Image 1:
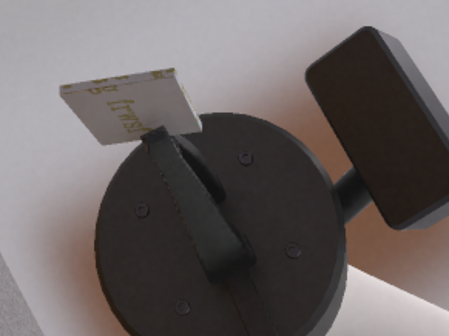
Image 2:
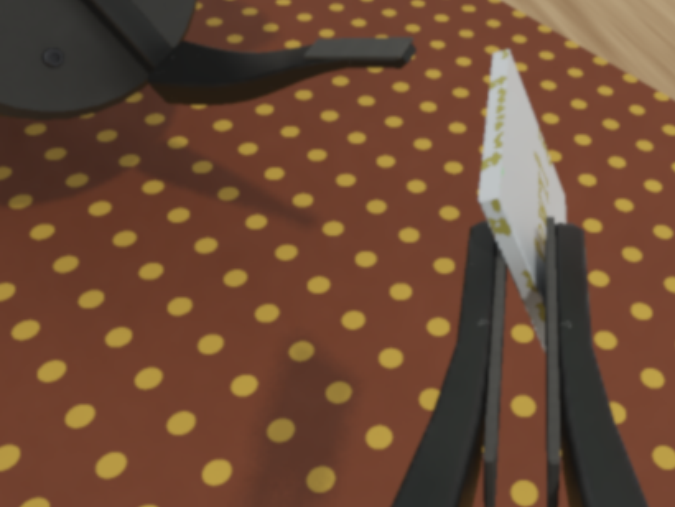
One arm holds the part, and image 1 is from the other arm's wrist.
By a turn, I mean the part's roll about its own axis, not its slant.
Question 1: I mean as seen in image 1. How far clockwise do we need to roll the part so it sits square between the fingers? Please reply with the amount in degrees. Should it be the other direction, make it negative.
-19
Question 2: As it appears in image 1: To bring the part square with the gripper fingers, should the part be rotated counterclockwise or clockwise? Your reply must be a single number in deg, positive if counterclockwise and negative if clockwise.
19
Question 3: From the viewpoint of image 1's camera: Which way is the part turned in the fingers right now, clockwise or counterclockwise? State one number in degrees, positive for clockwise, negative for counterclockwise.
19
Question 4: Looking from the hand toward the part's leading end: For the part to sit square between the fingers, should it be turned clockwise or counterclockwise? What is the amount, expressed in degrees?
Clockwise, 19°
